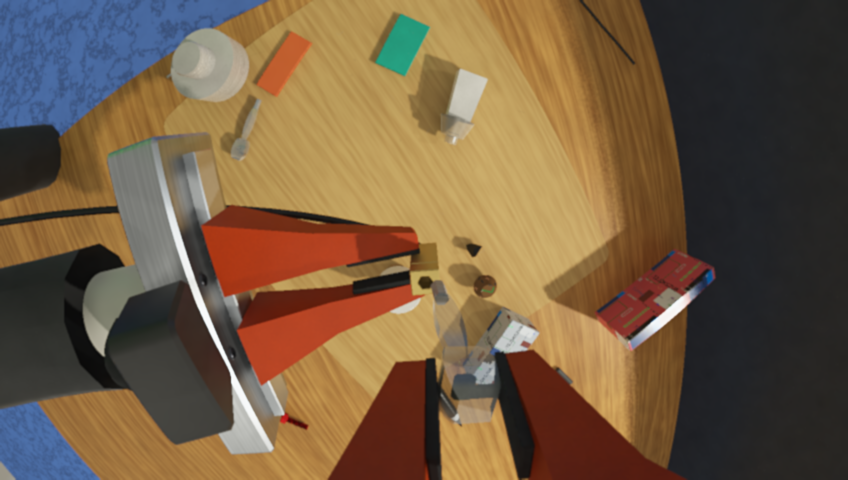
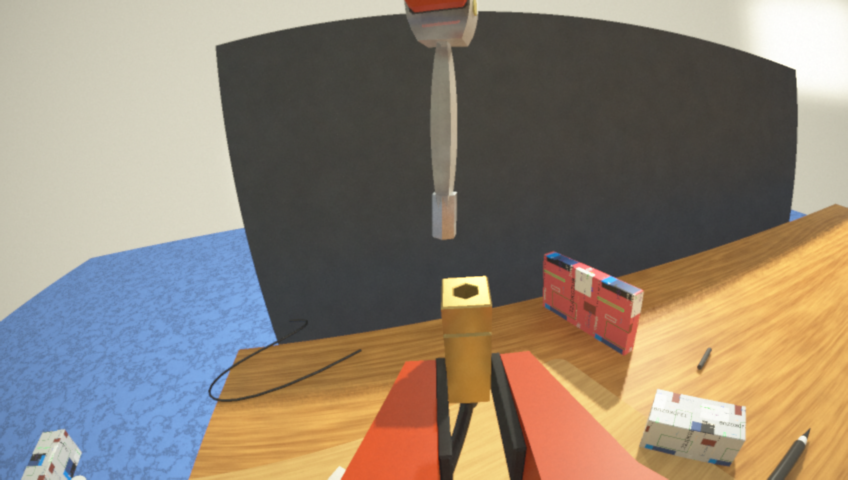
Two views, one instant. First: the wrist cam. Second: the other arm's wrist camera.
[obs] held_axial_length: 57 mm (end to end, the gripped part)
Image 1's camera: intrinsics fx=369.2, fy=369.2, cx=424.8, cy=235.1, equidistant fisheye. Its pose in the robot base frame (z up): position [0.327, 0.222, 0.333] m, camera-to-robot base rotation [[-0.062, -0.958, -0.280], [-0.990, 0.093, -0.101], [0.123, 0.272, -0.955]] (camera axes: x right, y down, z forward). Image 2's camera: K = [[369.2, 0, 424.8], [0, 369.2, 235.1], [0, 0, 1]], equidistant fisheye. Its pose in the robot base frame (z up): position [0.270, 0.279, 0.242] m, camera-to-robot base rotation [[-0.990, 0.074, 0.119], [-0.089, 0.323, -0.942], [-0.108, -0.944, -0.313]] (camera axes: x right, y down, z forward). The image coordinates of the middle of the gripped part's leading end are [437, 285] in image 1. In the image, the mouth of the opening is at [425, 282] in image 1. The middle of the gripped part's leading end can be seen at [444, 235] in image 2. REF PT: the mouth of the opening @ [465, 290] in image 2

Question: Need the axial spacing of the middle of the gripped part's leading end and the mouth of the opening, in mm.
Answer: 10.9
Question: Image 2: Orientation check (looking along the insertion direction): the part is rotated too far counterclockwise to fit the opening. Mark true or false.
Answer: False
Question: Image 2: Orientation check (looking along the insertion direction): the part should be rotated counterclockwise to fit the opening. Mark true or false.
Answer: True
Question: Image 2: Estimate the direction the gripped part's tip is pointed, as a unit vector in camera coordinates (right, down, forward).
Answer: [0.01, 0.94, 0.34]
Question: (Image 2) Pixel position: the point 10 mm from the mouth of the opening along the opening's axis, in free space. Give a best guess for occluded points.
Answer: [463, 248]
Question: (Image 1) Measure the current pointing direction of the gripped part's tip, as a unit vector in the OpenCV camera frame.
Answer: [-0.12, -0.36, 0.92]
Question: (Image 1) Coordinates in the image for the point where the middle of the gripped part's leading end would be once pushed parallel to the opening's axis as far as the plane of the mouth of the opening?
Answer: [436, 272]
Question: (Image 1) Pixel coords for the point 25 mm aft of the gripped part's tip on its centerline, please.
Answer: [450, 327]
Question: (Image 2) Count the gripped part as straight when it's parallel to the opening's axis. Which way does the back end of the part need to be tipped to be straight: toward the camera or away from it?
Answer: The back end needs to be tipped toward the camera.
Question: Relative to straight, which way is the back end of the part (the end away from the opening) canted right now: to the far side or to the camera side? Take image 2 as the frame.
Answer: Far side
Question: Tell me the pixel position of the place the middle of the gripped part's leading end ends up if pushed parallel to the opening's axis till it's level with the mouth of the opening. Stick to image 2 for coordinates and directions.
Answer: [447, 280]
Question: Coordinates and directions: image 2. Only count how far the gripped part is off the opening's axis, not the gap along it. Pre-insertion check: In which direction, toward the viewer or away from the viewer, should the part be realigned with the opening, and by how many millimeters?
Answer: Toward the viewer, 4.6 mm
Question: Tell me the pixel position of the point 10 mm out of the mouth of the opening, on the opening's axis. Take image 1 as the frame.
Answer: [425, 294]
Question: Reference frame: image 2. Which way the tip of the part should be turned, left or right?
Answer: It should be turned to the right.
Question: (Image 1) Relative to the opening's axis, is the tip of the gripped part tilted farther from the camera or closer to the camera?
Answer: Closer
